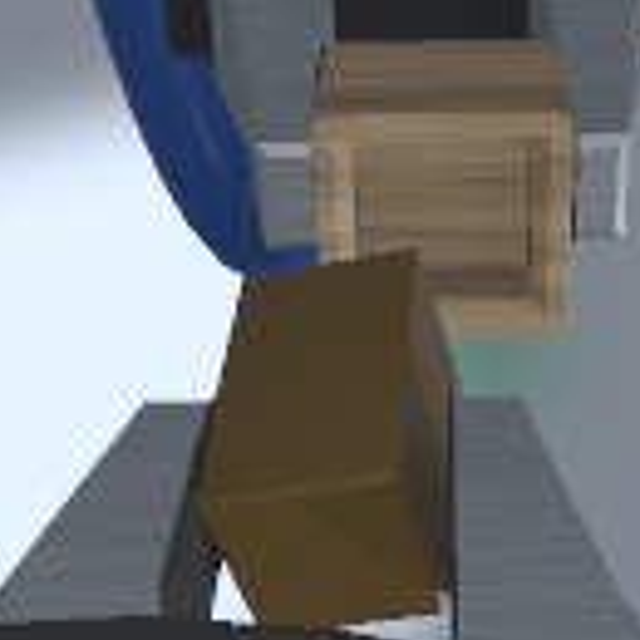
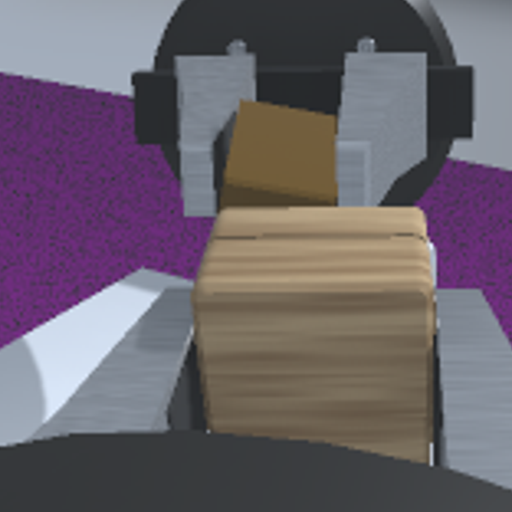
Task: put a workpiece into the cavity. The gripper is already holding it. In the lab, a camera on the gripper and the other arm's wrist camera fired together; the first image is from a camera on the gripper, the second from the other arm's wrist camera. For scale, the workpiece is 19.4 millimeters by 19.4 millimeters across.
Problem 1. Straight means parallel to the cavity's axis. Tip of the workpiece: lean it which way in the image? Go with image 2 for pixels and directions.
Left
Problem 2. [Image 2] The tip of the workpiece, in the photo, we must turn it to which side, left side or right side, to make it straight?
left
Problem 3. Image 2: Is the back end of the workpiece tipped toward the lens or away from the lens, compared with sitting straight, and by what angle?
Toward the lens, 5°
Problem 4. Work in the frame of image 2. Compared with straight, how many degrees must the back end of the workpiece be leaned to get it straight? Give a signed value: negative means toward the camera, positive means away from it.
+5°
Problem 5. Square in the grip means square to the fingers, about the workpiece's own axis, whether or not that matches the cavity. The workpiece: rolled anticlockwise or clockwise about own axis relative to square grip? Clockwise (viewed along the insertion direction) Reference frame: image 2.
anticlockwise
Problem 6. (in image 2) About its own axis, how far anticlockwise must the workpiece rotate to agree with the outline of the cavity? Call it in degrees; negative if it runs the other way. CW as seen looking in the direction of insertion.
-13
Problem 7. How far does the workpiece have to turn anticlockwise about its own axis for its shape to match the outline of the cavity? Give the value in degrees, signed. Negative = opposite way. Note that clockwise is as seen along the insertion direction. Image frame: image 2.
-13
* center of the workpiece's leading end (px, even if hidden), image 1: (354, 329)
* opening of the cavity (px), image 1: (443, 231)
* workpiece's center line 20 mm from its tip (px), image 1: (339, 453)
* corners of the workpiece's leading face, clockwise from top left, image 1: (252, 279), (412, 249), (452, 376), (302, 402)
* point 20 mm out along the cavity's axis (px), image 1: (443, 321)
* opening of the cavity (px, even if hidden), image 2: (323, 298)
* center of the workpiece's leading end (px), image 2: (271, 237)
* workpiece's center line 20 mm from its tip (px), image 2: (276, 183)
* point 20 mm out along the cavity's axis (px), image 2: (328, 241)
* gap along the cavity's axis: 20 mm
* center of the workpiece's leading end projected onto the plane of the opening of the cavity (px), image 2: (259, 294)
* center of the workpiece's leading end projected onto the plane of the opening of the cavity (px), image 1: (362, 238)
